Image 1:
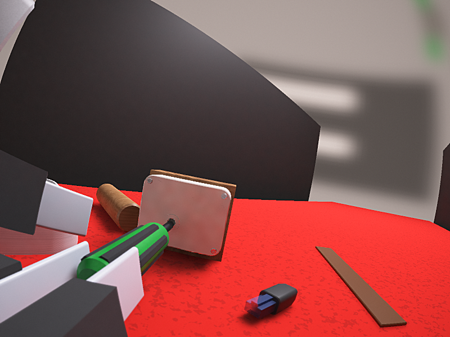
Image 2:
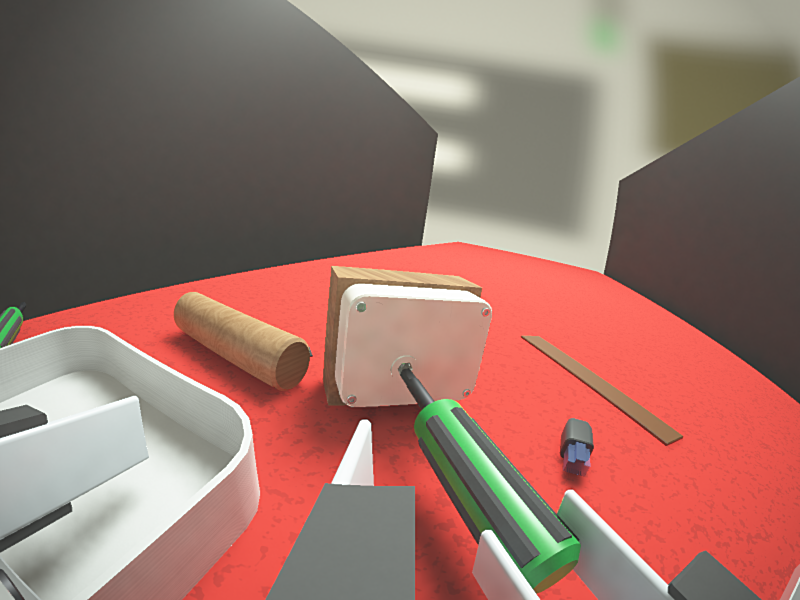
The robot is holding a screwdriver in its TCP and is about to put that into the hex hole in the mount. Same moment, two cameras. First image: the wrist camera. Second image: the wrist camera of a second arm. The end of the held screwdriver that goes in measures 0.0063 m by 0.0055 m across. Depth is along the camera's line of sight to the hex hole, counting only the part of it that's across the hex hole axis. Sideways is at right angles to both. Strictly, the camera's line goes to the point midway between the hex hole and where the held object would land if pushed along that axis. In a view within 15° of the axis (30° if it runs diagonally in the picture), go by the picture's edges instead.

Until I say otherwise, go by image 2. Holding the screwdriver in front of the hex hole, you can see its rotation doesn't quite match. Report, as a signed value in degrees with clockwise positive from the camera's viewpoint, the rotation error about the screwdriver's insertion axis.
-12 degrees
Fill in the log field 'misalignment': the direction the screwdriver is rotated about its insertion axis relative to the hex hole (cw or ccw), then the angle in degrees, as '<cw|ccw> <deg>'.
ccw 12
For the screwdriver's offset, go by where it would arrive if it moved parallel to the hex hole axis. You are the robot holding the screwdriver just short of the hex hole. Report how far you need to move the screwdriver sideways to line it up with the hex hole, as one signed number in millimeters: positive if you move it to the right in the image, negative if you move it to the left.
+1 mm
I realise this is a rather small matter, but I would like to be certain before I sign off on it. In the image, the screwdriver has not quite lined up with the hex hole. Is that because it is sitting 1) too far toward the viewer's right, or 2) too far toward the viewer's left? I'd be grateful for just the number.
2
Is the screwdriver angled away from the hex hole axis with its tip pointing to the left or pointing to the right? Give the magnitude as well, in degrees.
0°
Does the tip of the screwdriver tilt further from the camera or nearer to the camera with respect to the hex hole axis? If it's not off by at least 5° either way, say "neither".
neither
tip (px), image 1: [170, 224]
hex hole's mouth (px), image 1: [171, 222]
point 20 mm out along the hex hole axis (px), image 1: [163, 228]
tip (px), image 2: [405, 373]
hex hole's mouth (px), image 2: [405, 369]
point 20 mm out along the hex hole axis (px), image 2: [420, 391]
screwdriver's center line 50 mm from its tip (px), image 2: [452, 439]
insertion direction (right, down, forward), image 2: [-0.31, -0.28, 0.91]
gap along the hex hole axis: 2 mm
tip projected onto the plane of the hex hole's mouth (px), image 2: [404, 371]
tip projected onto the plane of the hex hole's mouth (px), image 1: [171, 224]
